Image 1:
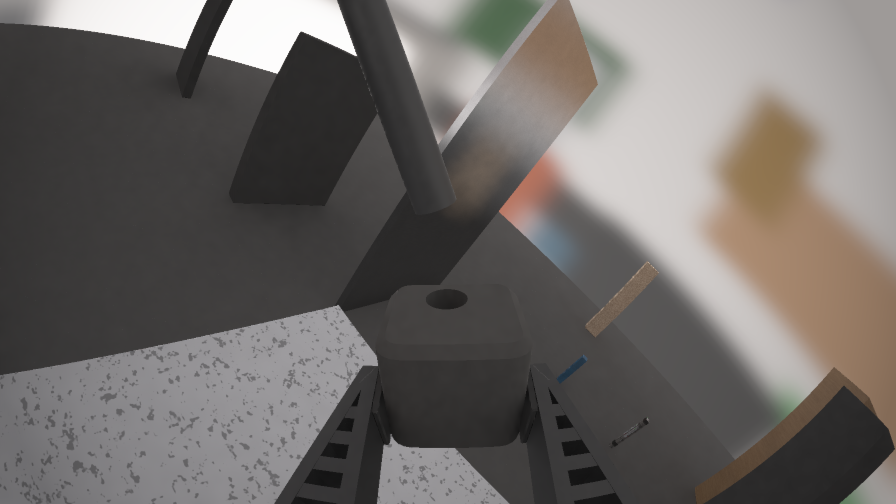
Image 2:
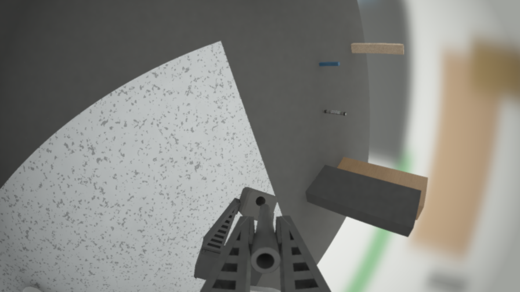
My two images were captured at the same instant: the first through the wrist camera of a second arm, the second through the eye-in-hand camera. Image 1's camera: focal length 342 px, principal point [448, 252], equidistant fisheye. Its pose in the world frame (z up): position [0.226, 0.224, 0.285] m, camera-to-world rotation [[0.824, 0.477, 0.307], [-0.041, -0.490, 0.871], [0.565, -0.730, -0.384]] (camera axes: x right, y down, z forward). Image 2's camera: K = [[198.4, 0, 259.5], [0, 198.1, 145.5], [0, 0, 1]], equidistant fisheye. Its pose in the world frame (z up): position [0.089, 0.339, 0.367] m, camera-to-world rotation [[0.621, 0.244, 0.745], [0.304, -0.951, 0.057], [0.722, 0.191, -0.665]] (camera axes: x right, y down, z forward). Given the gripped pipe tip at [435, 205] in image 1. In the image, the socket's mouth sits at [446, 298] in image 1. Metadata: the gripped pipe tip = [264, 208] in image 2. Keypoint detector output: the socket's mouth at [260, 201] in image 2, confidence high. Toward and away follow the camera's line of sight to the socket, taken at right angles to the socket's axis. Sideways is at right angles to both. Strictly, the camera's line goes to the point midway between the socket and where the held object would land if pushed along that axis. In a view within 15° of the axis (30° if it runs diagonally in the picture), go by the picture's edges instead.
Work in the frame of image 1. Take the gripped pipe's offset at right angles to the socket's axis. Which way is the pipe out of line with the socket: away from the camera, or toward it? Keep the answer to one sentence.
It is out of line toward the camera.

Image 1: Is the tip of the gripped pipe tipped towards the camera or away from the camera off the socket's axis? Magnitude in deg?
2° away

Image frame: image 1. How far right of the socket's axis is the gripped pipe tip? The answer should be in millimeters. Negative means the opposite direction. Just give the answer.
-2.0

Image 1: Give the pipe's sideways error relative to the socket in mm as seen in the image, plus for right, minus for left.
-2.0 mm
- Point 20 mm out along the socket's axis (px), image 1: [445, 224]
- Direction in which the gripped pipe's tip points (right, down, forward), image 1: [0.32, 0.87, 0.38]
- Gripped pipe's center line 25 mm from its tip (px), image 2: [264, 212]
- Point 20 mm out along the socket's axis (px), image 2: [266, 204]
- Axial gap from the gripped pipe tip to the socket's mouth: 25.5 mm
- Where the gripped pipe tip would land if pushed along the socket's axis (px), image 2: [257, 204]
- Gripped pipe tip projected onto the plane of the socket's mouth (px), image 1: [439, 307]

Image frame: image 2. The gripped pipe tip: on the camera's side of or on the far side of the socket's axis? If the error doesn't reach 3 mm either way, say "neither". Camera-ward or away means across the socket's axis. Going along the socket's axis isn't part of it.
neither

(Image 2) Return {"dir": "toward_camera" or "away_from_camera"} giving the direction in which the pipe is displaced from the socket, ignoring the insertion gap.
{"dir": "toward_camera"}

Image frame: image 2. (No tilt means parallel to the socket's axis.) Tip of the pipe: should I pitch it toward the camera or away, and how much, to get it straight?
Toward, 16°

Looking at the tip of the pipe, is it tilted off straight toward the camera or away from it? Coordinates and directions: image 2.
Away
